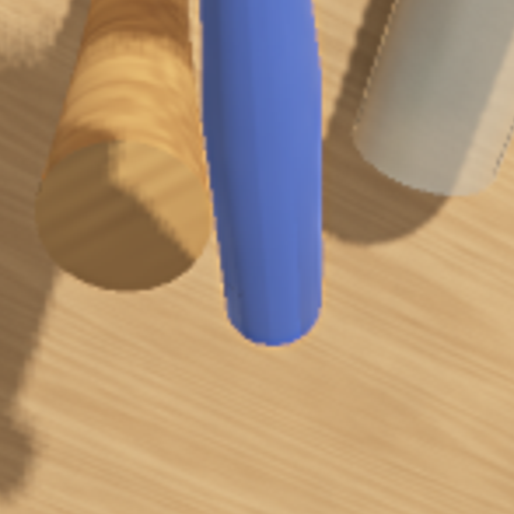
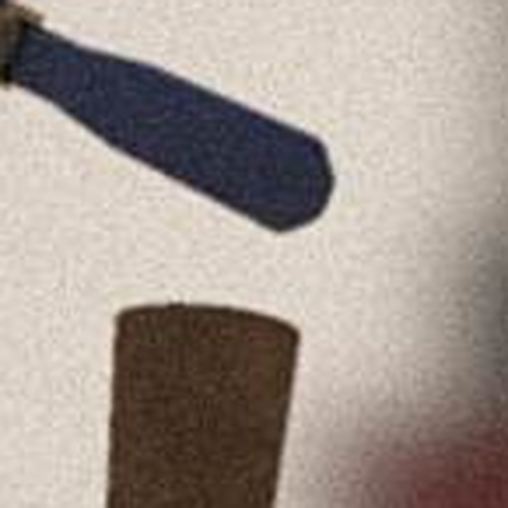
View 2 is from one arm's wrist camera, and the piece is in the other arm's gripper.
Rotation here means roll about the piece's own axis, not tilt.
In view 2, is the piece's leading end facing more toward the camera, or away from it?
toward

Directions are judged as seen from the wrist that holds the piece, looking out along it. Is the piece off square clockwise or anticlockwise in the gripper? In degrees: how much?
5 degrees clockwise

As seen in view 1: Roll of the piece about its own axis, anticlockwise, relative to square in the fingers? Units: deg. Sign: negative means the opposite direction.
-5
